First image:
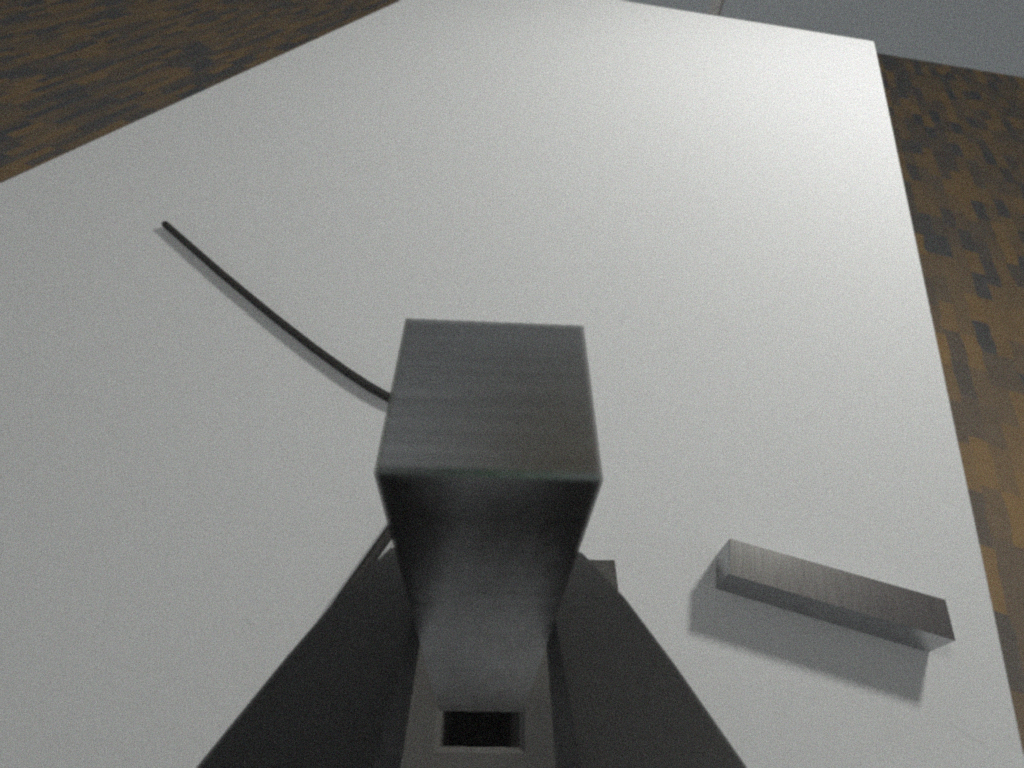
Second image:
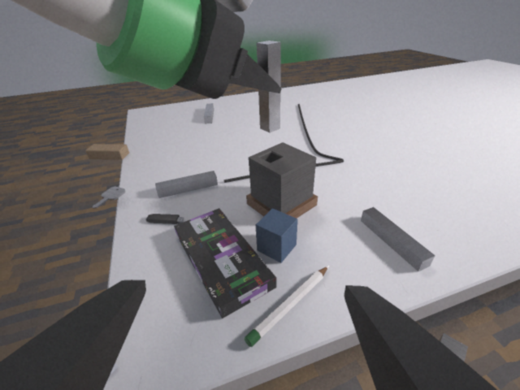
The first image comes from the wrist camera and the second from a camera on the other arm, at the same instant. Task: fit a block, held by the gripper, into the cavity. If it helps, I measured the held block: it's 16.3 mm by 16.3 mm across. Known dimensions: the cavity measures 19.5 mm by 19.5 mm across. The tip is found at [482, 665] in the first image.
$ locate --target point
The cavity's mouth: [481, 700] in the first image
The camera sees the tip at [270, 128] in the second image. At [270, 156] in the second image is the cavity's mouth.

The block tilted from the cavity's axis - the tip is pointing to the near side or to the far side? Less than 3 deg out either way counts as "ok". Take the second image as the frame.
ok
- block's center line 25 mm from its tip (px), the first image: [484, 626]
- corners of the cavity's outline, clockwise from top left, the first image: [446, 657], [519, 658], [519, 746], [439, 745]
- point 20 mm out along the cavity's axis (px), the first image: [482, 681]
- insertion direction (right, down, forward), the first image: [-0.05, 0.66, 0.75]
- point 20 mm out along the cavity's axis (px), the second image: [270, 141]
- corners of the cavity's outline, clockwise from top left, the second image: [259, 156], [271, 151], [282, 156], [270, 162]
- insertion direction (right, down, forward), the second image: [0.04, 0.81, 0.59]
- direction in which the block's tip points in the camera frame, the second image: [0.04, 0.81, 0.59]
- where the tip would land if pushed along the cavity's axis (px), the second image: [270, 156]
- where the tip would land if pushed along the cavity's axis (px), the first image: [481, 701]
